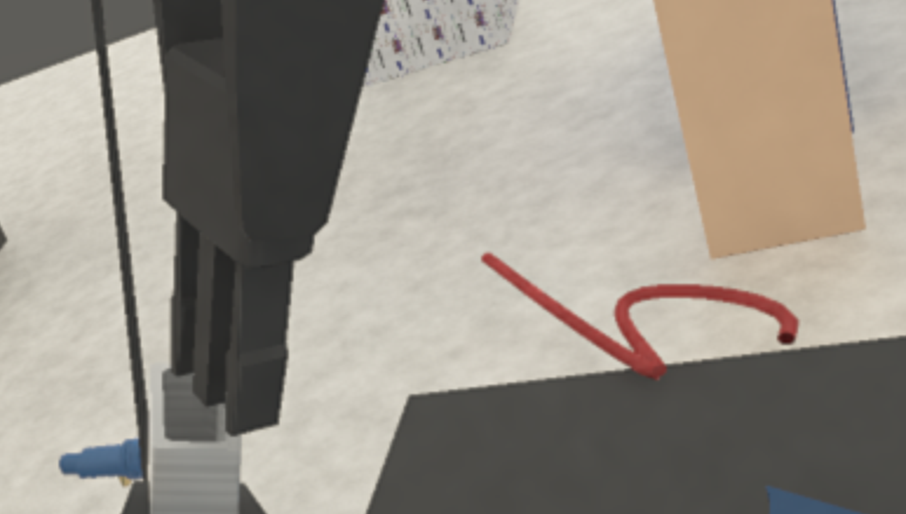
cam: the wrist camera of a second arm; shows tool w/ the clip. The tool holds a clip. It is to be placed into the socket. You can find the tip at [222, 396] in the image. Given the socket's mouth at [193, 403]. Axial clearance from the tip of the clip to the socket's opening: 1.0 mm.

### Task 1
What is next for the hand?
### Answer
Tilt the clip's back end 4.8° away from the camera, pivoting on its tip. Turn it 25.2° clockwise, as seen from its back end. Move the clip 4.0 mm left. Then guide it straight in.

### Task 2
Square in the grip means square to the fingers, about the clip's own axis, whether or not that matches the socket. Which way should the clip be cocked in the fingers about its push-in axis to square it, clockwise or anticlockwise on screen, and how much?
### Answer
clockwise, 11.4°

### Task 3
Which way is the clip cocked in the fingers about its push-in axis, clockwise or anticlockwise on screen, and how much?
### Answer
anticlockwise, 11.4°

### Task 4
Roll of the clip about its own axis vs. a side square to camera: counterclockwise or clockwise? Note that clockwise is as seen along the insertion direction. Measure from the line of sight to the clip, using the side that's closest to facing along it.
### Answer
counterclockwise
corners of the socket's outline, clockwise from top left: [161, 368], [219, 368], [229, 442], [164, 441]
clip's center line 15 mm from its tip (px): [228, 301]
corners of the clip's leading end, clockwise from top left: [169, 370], [215, 359], [280, 424], [231, 437]
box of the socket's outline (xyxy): [161, 368, 229, 442]
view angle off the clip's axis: 57.4°
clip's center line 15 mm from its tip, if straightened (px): [228, 296]
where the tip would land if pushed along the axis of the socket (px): [222, 402]
